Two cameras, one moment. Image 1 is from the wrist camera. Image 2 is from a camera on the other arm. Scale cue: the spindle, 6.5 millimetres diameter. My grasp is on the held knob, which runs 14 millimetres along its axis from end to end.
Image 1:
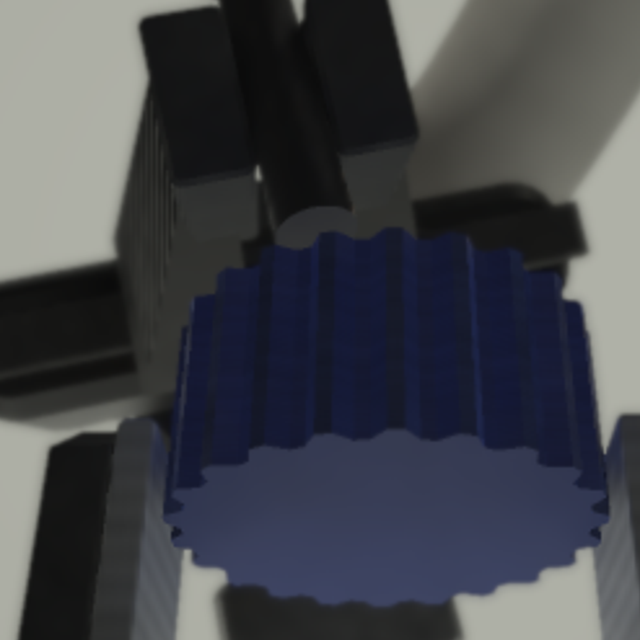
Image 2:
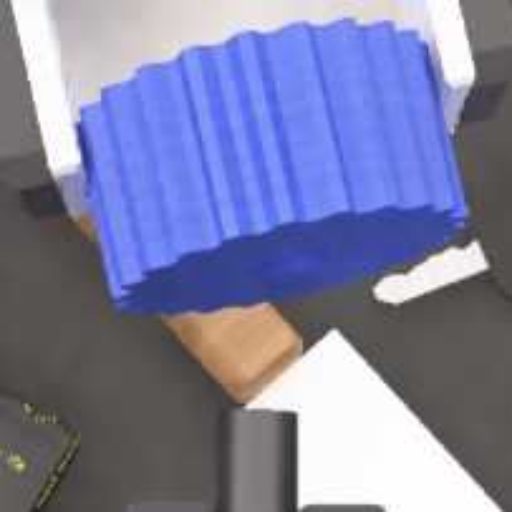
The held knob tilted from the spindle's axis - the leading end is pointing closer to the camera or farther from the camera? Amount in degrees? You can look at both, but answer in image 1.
Farther, 2°
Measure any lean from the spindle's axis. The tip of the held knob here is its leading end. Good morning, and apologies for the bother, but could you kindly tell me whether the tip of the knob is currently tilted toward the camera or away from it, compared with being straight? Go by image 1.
Away
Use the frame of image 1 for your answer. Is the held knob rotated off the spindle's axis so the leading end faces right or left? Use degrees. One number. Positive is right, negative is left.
13
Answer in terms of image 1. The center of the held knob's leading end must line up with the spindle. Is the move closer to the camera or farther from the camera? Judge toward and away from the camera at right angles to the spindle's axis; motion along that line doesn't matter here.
Farther
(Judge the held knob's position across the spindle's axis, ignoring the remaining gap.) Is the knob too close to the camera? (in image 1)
Yes.
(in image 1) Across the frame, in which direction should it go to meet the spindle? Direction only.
left
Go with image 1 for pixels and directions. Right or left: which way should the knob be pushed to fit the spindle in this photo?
It should be pushed to the left.
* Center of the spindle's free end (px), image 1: x=316, y=232
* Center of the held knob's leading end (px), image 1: x=386, y=348
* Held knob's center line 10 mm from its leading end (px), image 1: x=387, y=476
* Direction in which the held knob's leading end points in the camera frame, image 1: [-0.02, -0.84, 0.55]
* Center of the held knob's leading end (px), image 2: x=291, y=264
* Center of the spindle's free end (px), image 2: x=257, y=413
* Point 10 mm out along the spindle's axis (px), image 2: x=258, y=285
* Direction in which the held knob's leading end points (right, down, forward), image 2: [0.23, 0.97, -0.01]
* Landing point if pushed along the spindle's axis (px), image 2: x=290, y=415
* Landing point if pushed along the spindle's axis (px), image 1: x=349, y=216
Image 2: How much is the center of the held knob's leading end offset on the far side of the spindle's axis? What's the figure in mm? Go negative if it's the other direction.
1.2
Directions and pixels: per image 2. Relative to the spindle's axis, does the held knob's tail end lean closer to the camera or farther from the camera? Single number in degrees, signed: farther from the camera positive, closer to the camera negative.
1
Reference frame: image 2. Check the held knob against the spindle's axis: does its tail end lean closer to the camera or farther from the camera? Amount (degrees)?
Farther, 1°
